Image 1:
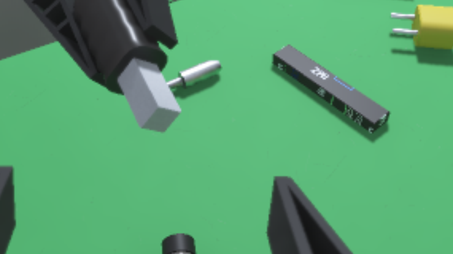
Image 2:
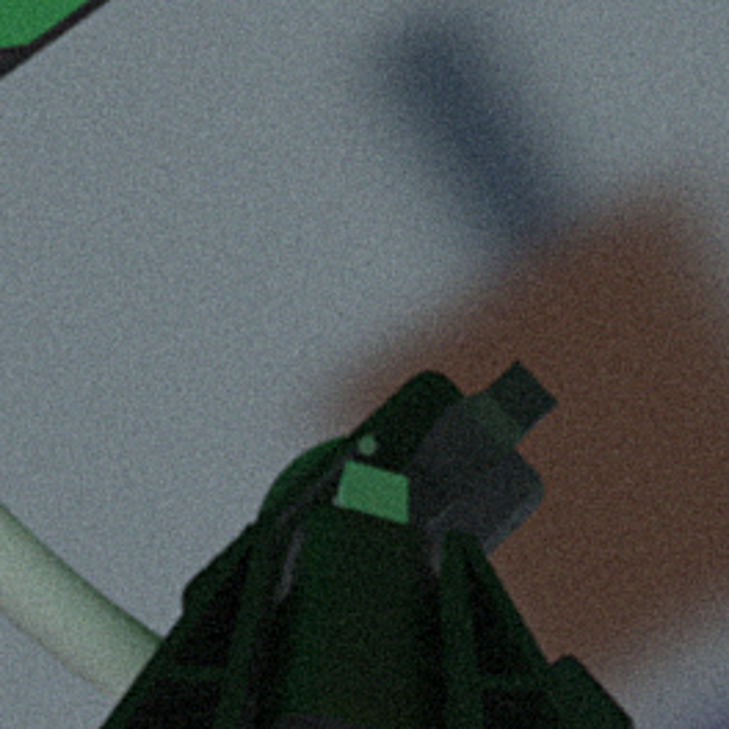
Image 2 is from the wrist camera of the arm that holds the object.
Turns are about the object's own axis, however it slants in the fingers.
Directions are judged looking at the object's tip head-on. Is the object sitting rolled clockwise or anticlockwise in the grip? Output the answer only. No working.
anticlockwise
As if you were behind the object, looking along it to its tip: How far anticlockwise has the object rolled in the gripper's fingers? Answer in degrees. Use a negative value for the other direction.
-14
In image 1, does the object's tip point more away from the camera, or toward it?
toward
